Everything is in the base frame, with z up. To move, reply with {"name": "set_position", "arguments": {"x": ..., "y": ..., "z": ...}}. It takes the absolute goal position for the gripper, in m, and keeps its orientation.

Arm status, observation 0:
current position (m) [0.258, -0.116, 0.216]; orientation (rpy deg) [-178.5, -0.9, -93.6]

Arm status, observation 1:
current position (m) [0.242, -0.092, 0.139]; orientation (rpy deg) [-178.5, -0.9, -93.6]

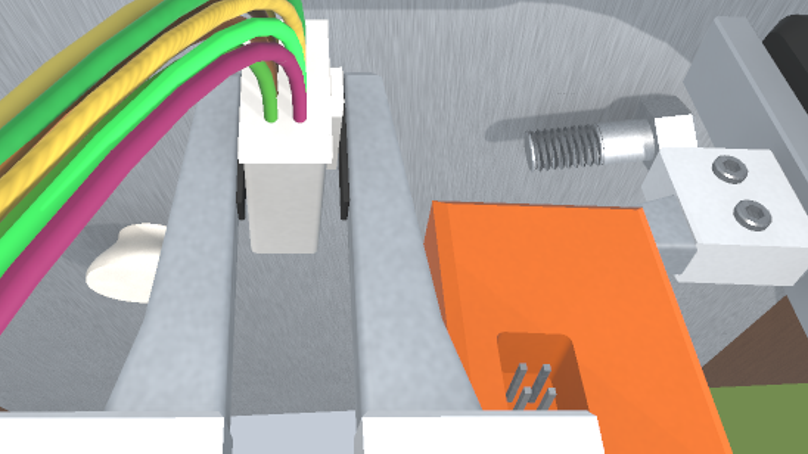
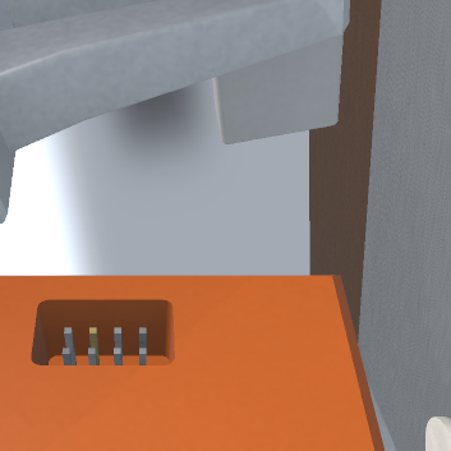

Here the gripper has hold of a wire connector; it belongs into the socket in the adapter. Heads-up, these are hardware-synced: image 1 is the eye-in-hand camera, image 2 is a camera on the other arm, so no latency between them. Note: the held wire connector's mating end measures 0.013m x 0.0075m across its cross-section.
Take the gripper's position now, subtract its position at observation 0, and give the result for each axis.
[-0.016, 0.024, -0.077]
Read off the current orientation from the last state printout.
[-178.5, -0.9, -93.6]
